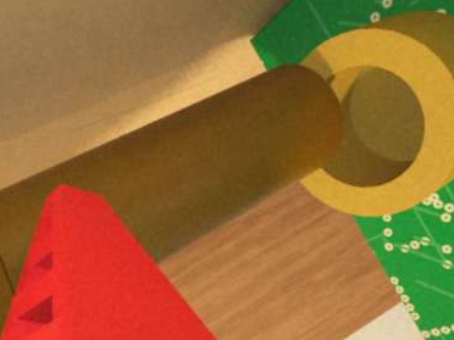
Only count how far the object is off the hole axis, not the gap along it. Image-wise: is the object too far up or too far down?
Too far up
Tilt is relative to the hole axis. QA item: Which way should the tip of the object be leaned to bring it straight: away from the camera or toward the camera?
The tip should be leaned 4.3° away from the camera.
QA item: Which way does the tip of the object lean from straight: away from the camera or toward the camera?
The tip leans 4.3° toward the camera.
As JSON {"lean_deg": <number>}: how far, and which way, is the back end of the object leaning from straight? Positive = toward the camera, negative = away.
{"lean_deg": -4.3}
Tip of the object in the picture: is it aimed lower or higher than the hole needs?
higher
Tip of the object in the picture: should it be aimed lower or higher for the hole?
lower
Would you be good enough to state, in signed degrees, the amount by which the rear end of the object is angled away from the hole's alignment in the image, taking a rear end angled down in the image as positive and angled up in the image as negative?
+2.0°
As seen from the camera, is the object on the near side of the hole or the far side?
far
